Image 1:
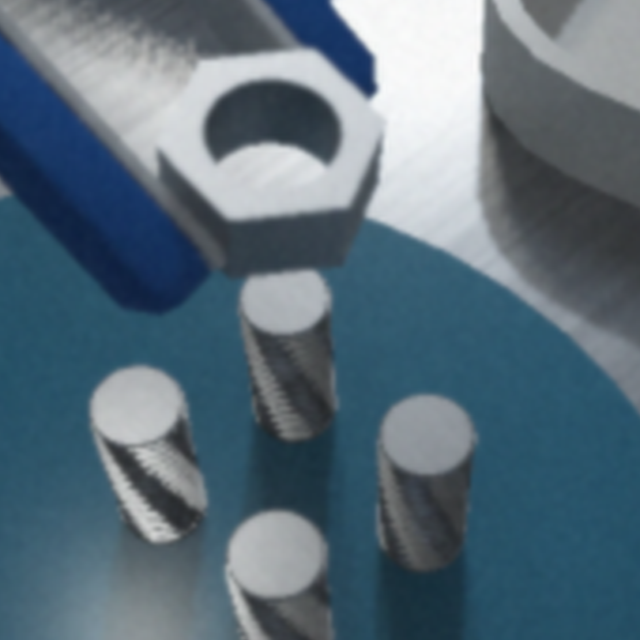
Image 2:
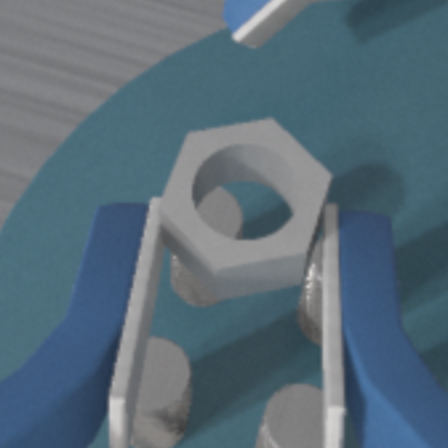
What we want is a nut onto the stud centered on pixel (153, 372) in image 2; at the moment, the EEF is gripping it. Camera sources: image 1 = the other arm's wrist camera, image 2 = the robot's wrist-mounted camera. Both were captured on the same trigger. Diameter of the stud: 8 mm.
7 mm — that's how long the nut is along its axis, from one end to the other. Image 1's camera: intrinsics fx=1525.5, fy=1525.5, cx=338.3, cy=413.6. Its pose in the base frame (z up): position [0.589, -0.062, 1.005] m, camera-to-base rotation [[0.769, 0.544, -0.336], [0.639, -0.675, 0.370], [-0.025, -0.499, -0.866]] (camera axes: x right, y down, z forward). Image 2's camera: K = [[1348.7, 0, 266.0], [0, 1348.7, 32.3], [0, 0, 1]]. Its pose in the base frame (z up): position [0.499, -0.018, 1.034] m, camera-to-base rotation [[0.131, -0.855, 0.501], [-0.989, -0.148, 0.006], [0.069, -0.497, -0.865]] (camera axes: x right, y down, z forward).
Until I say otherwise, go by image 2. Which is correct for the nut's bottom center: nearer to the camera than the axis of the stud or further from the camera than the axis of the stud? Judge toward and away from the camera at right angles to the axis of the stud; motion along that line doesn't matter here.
Further
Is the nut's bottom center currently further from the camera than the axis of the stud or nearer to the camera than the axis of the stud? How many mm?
6.1 mm further
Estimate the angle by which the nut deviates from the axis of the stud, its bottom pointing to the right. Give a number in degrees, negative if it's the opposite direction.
2
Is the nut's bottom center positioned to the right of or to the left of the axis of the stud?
Right
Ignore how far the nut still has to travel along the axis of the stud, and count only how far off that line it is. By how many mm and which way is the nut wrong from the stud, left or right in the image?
7.5 mm right
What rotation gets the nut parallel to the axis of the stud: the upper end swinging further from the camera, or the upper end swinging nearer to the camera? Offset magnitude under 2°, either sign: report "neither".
Nearer
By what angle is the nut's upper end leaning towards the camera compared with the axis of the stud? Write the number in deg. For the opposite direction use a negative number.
-4
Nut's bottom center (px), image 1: (271, 197)
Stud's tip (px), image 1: (284, 297)
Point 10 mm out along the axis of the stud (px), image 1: (277, 226)
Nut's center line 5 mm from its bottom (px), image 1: (272, 149)
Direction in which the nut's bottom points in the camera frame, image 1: [-0.05, 0.49, 0.87]
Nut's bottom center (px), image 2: (244, 226)
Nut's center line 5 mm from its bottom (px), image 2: (245, 200)
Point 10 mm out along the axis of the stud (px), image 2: (153, 343)
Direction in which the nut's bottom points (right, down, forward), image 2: [-0.03, 0.56, 0.83]
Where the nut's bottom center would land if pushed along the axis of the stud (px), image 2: (230, 319)
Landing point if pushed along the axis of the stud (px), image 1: (291, 395)
